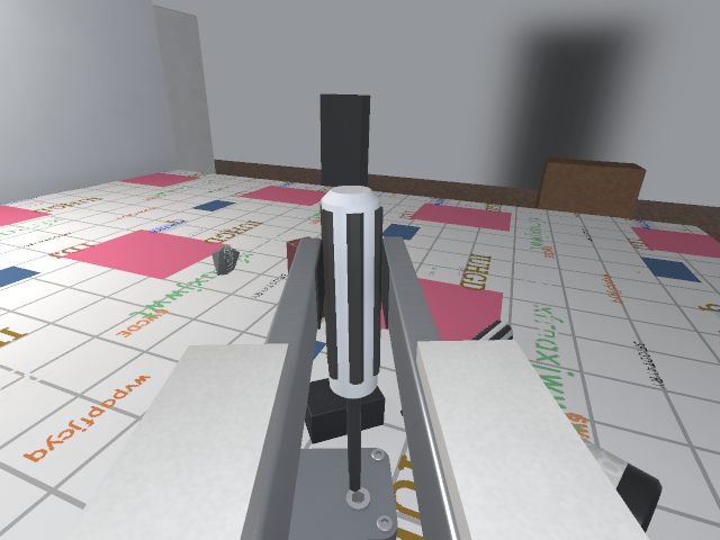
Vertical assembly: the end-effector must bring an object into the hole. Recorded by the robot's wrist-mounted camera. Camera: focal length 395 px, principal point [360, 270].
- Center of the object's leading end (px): [354, 486]
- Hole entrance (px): [358, 497]
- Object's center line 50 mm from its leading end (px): [353, 398]
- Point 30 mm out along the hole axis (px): [360, 446]
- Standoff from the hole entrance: 1.9 mm
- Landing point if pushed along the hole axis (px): [354, 489]
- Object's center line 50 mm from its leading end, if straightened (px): [357, 398]
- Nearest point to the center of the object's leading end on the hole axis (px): [358, 494]

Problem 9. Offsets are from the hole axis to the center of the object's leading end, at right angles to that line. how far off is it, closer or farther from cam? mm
farther, 3.5 mm

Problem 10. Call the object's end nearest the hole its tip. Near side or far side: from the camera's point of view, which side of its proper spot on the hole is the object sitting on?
Far side

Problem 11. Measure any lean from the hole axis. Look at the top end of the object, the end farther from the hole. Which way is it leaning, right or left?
Left

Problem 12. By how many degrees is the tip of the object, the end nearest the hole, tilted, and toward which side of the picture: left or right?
1.7° to the right

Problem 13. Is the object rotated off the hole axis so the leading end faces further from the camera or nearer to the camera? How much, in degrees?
0.0°
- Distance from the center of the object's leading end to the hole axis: 3.8 mm
